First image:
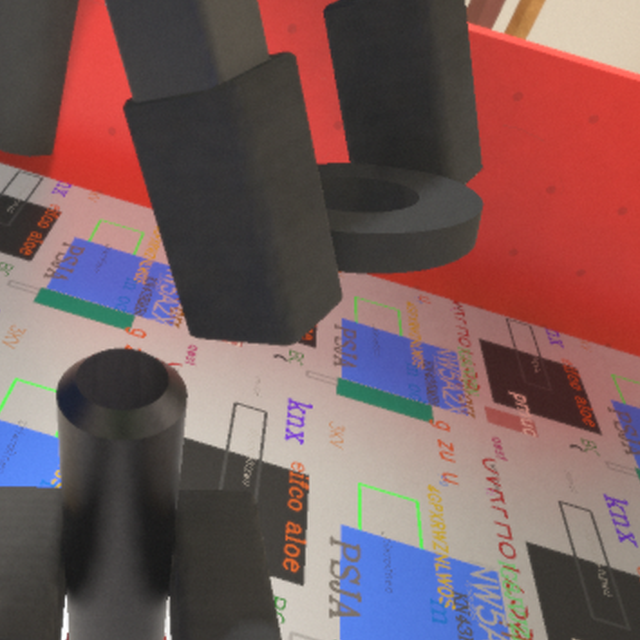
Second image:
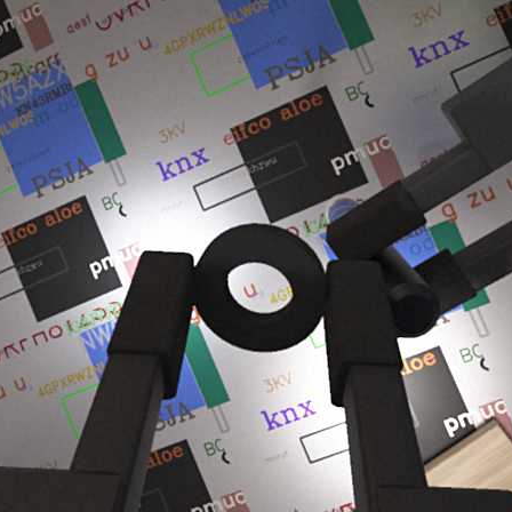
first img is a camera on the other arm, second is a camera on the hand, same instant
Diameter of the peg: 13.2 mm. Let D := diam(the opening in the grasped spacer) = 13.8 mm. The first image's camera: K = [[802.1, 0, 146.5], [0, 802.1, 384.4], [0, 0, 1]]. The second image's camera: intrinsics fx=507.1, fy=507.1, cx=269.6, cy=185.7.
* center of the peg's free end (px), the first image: [122, 377]
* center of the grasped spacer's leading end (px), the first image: [351, 231]
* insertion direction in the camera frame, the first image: [-0.04, 0.74, 0.67]
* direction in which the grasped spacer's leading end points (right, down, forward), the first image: [0.01, 0.87, 0.50]
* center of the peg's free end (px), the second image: [412, 314]
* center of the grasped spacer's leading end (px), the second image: [261, 283]
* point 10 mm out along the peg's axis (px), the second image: [426, 335]
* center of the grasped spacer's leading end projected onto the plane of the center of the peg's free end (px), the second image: [261, 276]
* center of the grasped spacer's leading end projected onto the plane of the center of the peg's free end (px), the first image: [343, 263]

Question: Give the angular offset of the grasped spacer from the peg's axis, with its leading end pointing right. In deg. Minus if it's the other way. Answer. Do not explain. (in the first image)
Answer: 5

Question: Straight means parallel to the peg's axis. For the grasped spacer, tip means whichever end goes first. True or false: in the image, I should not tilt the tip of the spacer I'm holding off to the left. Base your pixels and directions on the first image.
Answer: False

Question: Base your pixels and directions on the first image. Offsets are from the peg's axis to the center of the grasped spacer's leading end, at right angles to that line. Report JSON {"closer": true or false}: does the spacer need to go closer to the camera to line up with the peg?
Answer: {"closer": true}

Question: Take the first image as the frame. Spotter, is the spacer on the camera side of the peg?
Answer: No

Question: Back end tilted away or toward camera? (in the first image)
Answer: away
